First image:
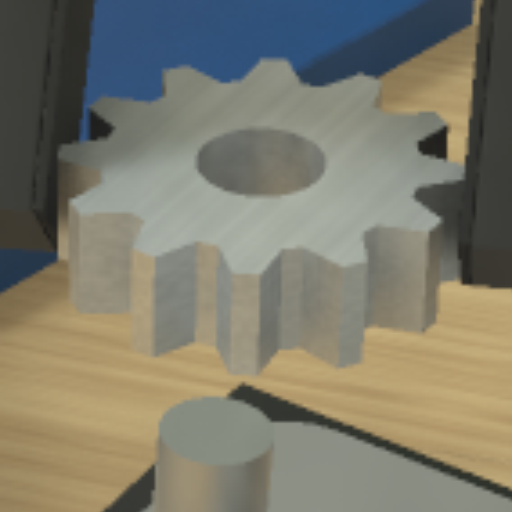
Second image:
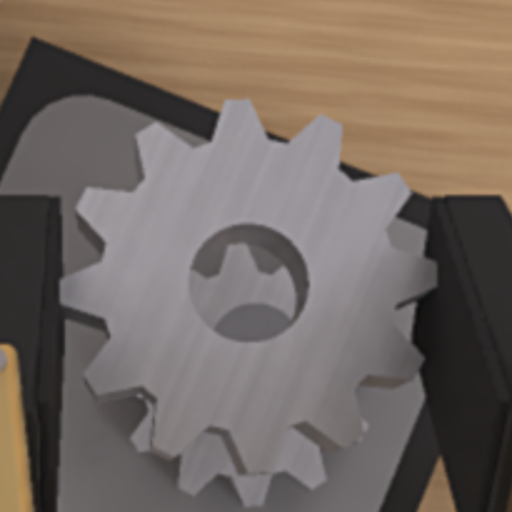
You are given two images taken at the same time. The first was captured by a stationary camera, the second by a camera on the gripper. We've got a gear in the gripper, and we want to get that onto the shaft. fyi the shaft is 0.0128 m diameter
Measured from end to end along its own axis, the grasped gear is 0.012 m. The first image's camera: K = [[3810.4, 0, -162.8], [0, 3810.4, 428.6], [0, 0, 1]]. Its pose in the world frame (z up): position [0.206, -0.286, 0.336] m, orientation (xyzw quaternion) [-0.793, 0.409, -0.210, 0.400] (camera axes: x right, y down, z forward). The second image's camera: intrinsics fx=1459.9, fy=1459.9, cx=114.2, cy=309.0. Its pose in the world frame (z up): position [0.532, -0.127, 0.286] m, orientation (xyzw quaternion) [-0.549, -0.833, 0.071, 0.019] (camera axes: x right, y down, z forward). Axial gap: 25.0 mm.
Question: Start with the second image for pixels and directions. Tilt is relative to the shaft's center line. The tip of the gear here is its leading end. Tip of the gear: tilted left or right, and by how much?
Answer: Left by 3°
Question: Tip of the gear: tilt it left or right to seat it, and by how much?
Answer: Right by 3°
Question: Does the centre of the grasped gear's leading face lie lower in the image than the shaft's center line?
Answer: No
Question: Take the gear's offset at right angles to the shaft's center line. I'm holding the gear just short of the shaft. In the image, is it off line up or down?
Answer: up
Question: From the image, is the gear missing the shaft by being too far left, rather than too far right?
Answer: Yes
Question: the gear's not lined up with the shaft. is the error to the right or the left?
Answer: to the left
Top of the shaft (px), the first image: [216, 430]
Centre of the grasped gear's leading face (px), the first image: [258, 261]
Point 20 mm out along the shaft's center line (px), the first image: [228, 280]
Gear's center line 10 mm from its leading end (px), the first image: [260, 181]
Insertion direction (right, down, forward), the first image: [-0.01, 0.81, 0.59]
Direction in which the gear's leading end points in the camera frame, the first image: [0.04, 0.81, 0.58]
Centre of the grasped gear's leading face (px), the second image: [239, 298]
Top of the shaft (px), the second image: [256, 349]
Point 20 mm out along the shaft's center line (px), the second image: [264, 331]
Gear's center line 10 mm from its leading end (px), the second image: [246, 285]
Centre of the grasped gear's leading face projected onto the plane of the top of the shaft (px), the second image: [232, 325]
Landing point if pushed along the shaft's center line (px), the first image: [241, 451]
